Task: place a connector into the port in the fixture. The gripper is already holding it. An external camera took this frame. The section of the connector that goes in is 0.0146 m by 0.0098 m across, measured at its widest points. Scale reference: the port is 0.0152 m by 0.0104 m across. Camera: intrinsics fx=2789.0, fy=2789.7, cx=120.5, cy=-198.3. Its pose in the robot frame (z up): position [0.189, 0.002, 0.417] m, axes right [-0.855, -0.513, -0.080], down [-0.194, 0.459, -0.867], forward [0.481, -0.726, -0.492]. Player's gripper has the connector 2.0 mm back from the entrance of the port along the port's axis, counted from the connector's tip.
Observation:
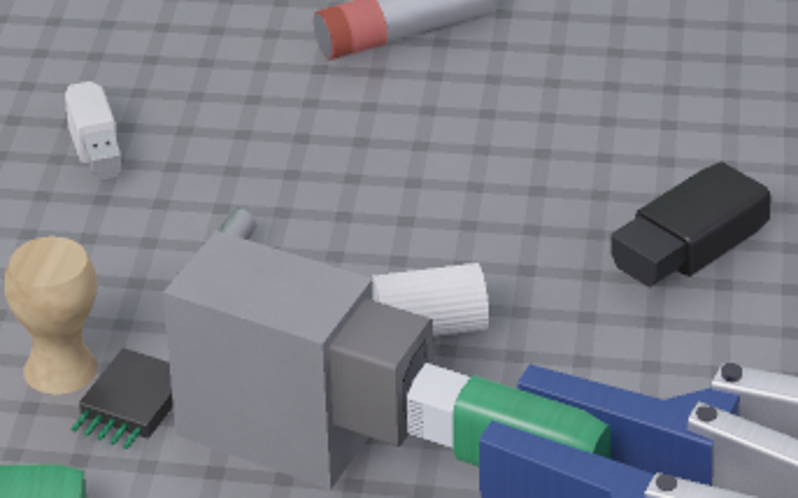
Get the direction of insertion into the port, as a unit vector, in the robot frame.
[1.00, 0.00, 0.00]
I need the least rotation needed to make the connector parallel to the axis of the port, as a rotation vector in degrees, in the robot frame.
[0, 0, 0]
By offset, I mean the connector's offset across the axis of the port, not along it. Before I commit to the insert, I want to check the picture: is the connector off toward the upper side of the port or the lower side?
It's off toward the lower side in the picture.
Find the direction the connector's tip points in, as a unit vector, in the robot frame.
[1.00, 0.00, 0.00]
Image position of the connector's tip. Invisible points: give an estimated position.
(416, 401)
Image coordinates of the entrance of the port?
(415, 382)
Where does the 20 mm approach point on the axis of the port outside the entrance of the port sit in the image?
(497, 409)
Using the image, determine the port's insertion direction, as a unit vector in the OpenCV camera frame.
[-0.85, -0.19, 0.48]
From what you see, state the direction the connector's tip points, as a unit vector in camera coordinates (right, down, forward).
[-0.85, -0.19, 0.48]
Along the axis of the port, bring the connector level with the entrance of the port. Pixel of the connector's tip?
(408, 398)
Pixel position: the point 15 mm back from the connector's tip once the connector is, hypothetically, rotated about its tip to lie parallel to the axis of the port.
(478, 421)
